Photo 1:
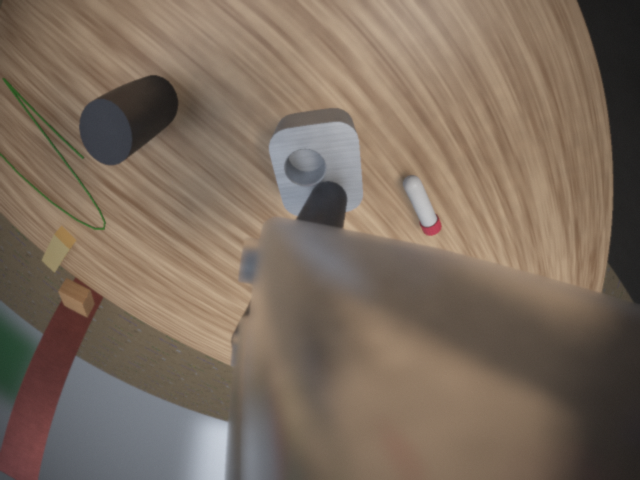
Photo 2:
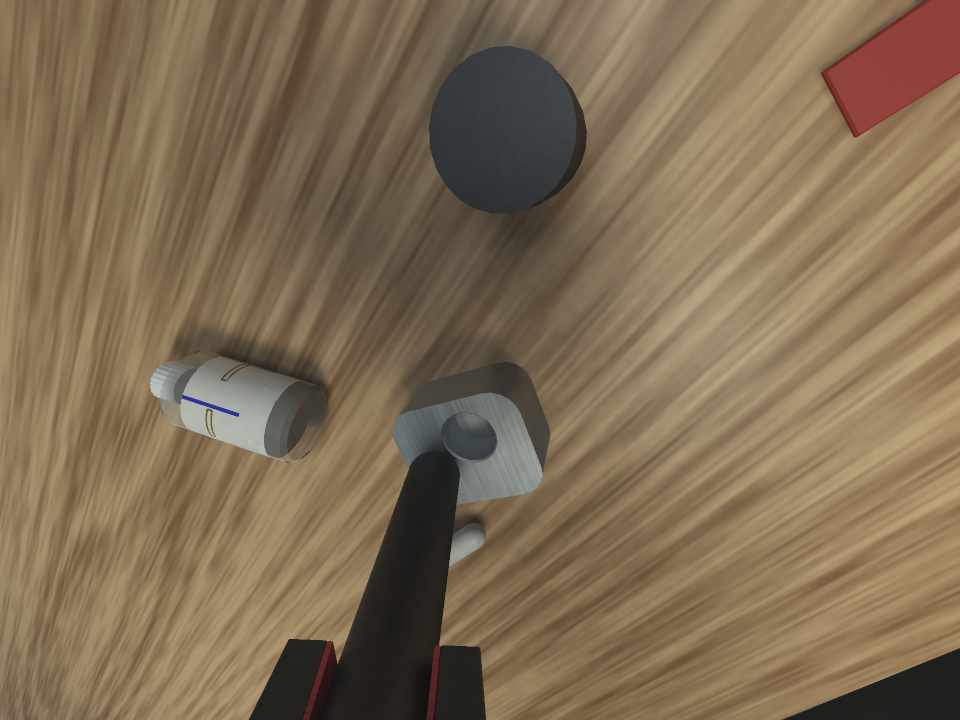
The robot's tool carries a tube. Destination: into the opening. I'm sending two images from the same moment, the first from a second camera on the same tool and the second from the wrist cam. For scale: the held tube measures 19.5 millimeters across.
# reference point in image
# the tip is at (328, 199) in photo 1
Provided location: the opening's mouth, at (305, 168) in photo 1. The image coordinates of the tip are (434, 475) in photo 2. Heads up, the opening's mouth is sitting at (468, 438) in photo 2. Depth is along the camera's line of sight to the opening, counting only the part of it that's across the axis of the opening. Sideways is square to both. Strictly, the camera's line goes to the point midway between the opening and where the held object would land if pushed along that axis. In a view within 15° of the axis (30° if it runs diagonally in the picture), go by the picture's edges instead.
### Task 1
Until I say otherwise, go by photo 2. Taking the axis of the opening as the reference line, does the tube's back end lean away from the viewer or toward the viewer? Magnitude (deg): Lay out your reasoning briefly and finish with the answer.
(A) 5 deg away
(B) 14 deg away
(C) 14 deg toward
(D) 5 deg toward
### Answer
If it were straight, the tube would be seen about 42° from end-on
It's seen about 28° from end-on
Its back end leans 42 - 28 = 14° toward the viewer, so its tip points away from the viewer
=> C

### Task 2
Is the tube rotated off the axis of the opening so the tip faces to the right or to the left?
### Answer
Left

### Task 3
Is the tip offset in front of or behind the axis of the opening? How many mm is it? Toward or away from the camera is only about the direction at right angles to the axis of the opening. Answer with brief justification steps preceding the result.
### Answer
Photo 2: tip at (434, 475), opening at (468, 438)
Photo 1: tip at (328, 199), opening at (305, 168)
Let g be the gap along the axis, d the offset away from photo 2's camera, and s the offset to the right in photo 2
s ≈ -5.1 mm
In photo 2 it looks 18.1 mm out along the axis: 0.59 g + 0.8 d + 0.02 s = 18.1
In photo 1 it looks 13.9 mm across the axis (right is positive): 0.87 d + 0.49 s = 13.9
Solving: g = 5.3 mm, d = 18.8 mm
=> Behind, 18.8 mm

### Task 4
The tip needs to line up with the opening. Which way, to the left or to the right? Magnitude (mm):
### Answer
Right, 5.1 mm
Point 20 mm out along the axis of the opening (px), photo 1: (302, 188)
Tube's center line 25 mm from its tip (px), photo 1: (322, 216)
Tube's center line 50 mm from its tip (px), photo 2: (413, 561)
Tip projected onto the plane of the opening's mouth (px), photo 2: (438, 467)
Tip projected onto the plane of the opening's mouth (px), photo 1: (328, 194)
